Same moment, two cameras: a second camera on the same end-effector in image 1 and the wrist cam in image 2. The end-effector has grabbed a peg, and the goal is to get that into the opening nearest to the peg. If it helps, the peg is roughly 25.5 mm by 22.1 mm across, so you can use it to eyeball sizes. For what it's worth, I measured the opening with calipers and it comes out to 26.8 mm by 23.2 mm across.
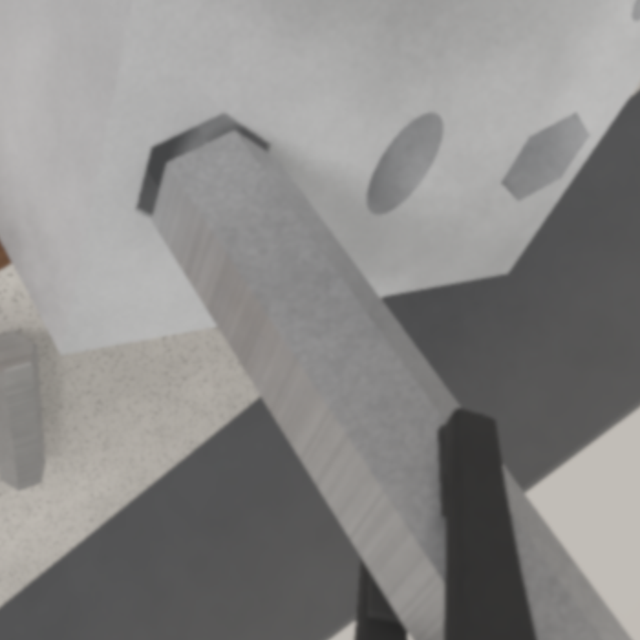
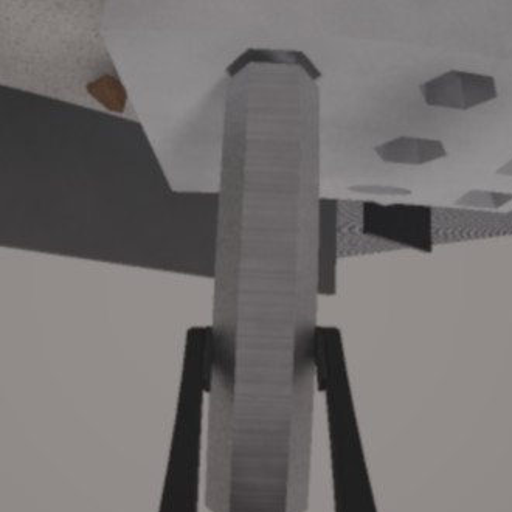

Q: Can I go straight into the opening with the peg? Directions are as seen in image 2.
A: Yes. It's lined up and straight, so guide it straight in.
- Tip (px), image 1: [212, 184]
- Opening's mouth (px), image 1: [204, 176]
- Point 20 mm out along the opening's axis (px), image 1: [257, 253]
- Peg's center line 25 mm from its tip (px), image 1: [279, 282]
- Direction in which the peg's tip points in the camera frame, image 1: [-0.53, -0.76, 0.37]
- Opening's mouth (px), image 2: [273, 72]
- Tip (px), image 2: [273, 80]
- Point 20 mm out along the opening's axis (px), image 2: [270, 137]
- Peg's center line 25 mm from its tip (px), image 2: [270, 163]
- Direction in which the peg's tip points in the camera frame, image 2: [0.04, -0.99, 0.14]
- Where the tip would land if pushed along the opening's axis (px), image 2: [273, 73]
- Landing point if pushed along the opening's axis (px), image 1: [206, 176]
